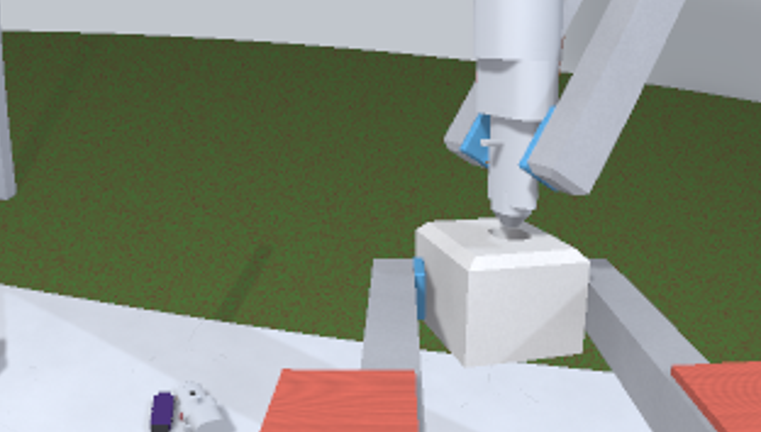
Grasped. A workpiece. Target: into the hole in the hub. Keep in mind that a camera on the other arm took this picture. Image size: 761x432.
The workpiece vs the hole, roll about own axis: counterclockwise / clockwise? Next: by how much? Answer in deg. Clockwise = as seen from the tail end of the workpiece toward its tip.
8° counterclockwise

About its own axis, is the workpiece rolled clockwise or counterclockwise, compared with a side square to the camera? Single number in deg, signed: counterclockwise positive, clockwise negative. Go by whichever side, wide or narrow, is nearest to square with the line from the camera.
32

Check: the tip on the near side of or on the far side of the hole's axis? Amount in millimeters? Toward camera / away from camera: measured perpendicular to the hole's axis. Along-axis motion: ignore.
Hard to tell from this view: probably between 2.0 mm to the near side and 8.0 mm to the far side. I'd look again from closer, or from another side.

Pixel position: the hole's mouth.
(509,233)

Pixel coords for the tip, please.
(510,224)

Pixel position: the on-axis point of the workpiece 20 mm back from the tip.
(514,134)

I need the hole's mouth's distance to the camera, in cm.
17.0 cm

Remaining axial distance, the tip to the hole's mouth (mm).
2.0 mm

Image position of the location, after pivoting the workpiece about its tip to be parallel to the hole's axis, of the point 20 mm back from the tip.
(513,134)

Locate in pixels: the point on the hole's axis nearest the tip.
(510,224)

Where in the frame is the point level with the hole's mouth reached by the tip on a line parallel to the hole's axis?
(509,233)
